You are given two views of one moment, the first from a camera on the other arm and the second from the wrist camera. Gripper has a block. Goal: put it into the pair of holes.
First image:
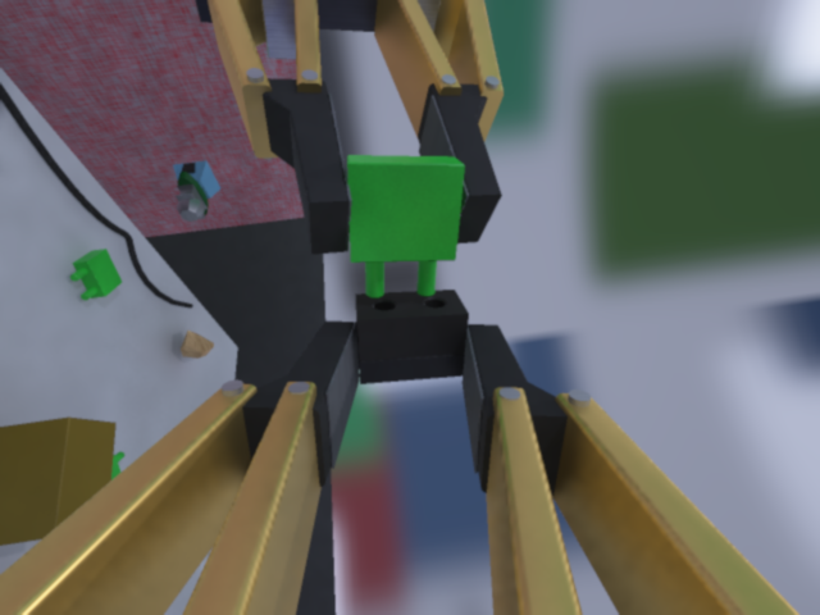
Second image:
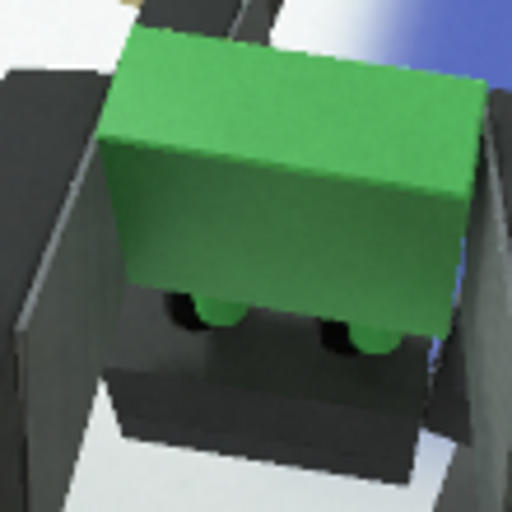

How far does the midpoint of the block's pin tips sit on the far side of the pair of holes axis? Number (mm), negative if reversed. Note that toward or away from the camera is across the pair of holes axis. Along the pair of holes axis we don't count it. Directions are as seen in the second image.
-2
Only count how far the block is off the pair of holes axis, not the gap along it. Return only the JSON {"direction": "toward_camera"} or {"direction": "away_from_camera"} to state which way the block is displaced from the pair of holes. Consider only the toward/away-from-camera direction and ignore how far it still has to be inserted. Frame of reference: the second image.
{"direction": "toward_camera"}
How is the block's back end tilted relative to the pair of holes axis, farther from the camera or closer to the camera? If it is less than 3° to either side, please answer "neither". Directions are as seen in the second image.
neither
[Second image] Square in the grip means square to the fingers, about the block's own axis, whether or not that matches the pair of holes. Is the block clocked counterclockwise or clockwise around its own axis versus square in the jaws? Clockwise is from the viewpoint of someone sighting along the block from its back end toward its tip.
clockwise
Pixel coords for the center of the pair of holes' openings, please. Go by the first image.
(409, 303)
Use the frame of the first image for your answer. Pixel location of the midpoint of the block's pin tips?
(400, 294)
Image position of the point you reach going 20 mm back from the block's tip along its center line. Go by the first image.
(402, 233)
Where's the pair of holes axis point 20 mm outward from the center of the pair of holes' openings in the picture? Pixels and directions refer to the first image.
(411, 243)
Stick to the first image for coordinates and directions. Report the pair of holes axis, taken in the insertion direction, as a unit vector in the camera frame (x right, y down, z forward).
[-0.02, 0.89, 0.46]
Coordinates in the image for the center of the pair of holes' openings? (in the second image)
(273, 312)
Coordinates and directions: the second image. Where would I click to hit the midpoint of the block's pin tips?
(298, 317)
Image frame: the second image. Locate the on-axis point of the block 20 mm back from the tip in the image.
(296, 226)
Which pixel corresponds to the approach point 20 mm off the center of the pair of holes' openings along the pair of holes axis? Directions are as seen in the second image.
(269, 228)
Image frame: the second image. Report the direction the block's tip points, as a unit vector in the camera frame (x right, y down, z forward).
[0.02, 0.57, 0.82]
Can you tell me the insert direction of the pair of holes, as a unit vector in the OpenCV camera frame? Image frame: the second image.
[0.02, 0.54, 0.84]
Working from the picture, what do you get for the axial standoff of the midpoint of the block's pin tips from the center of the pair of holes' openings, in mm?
3
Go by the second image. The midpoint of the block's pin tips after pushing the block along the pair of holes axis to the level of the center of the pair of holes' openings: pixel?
(298, 327)
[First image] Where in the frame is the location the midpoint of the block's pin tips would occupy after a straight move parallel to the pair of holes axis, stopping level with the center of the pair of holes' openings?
(400, 302)
